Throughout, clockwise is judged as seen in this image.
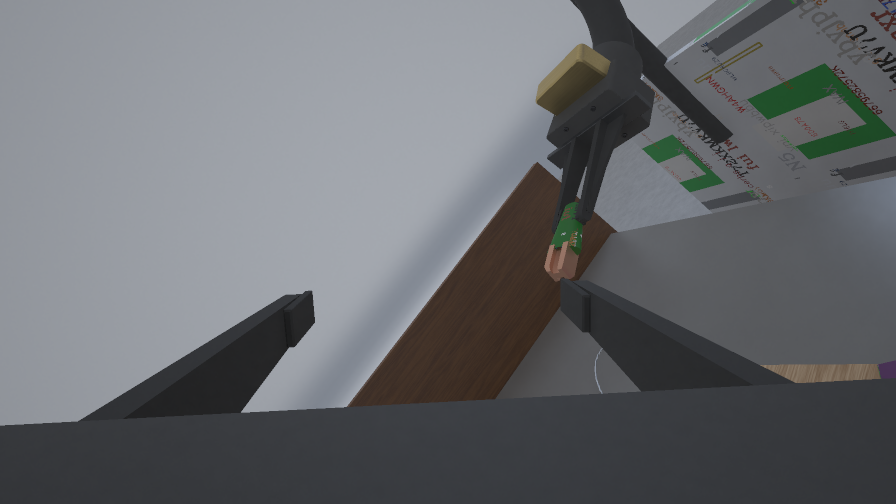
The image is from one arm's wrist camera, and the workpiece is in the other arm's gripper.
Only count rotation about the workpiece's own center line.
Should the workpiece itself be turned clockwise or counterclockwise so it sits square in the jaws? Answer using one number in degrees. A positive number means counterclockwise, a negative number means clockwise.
16
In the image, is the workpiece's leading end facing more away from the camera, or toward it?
toward
